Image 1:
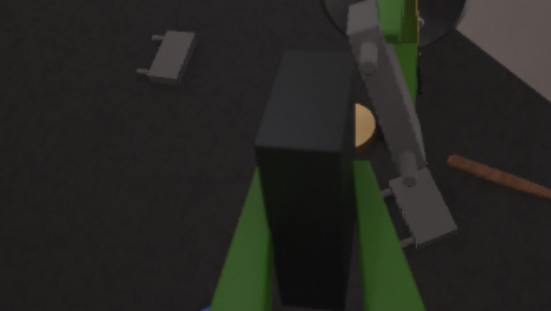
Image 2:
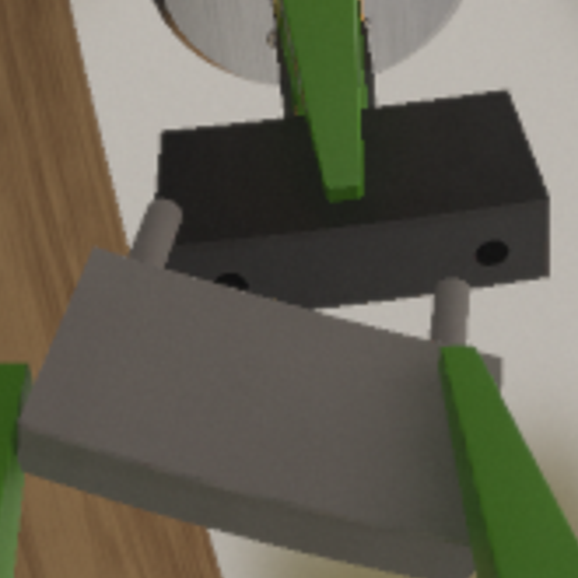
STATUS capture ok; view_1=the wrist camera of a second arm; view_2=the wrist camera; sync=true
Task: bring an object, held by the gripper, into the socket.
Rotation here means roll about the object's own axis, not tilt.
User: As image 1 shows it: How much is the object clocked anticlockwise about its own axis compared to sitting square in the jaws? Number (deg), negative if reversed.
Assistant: +13
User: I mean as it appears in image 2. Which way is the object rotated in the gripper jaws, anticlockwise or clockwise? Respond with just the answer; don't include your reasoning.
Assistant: clockwise
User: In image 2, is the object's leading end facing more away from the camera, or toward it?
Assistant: away
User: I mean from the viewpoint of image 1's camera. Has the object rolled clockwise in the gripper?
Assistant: no
